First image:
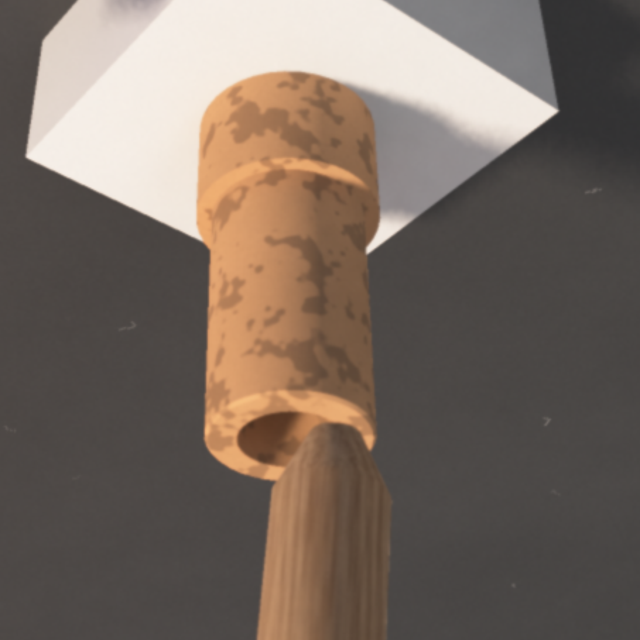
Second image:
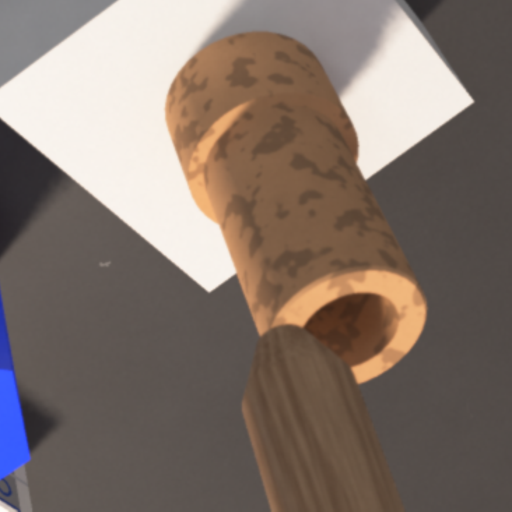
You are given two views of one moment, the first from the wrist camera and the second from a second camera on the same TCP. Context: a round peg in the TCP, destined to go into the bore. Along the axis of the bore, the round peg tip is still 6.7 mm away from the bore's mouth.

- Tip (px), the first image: (335, 435)
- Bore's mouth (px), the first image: (290, 440)
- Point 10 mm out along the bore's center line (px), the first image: (291, 518)
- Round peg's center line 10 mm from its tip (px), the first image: (329, 521)
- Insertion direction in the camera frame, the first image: [0.00, -0.79, 0.61]
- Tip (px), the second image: (281, 341)
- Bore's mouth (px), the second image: (349, 331)
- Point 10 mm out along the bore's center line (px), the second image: (376, 393)
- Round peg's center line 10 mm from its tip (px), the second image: (305, 414)
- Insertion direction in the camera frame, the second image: [-0.35, -0.58, 0.73]
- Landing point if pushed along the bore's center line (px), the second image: (265, 299)
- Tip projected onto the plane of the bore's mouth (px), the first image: (334, 382)
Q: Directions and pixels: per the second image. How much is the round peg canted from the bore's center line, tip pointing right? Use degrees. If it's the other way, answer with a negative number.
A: 2
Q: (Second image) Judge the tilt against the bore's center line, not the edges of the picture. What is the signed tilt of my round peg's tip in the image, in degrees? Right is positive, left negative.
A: 2°
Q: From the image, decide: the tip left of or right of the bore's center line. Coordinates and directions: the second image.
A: Left
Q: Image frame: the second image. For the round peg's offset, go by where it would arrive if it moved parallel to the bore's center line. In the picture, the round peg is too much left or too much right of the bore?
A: Too much left
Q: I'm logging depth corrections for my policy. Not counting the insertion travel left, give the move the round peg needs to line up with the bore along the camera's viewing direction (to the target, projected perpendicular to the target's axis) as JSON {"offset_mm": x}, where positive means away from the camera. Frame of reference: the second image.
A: {"offset_mm": 10.5}
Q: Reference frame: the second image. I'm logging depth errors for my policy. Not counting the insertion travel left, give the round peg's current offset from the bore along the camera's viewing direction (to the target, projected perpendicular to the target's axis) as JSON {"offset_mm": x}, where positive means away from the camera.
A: {"offset_mm": -10.5}
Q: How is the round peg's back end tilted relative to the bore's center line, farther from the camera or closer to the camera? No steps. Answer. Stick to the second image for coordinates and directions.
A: Farther
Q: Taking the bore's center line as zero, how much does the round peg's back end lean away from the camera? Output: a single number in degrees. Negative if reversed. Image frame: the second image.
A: 5
